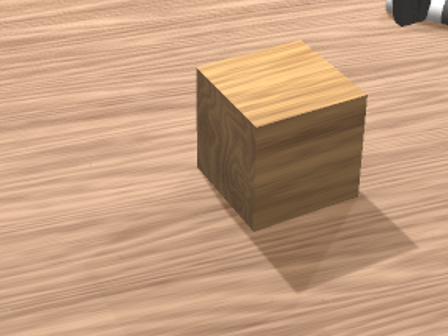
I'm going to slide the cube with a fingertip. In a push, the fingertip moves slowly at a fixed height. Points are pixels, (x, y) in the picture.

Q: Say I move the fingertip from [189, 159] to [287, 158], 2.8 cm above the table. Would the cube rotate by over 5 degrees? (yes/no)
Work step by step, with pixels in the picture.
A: In the picture, it goes mostly right.
The center of mass is at [278, 132].
The push's line passes below the center of mass.
Pushing right, below the center of mass, turns it counterclockwise.
Answer: yes
